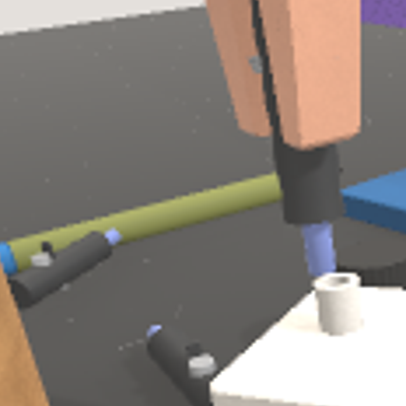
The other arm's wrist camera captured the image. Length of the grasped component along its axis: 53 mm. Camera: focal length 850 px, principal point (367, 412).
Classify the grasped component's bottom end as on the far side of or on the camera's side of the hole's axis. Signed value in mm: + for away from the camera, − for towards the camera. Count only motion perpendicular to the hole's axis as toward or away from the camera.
1
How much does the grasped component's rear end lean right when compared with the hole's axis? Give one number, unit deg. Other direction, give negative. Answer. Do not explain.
0
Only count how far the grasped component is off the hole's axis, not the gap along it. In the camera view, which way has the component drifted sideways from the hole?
To the left
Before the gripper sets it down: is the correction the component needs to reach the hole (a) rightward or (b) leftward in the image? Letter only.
a
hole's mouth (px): (336, 281)
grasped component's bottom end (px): (322, 271)
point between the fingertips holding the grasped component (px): (297, 136)
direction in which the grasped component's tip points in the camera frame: [0.11, 0.86, 0.49]
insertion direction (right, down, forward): [0.10, 0.86, 0.50]
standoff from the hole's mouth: 2 mm
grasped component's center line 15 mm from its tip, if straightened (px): (310, 186)
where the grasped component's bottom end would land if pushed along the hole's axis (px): (323, 280)
